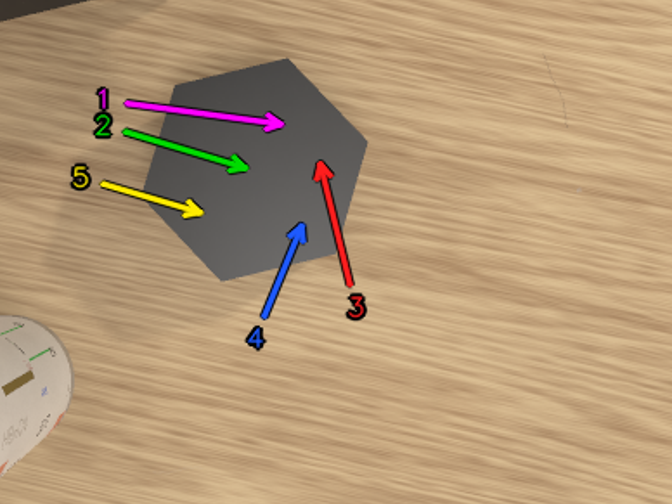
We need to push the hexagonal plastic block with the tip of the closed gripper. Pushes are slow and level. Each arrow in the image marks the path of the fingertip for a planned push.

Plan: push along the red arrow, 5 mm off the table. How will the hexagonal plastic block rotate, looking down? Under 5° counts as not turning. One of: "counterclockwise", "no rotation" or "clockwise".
counterclockwise

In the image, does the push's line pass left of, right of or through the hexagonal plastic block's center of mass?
Right of it

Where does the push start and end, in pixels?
From (350, 284) to (320, 163)
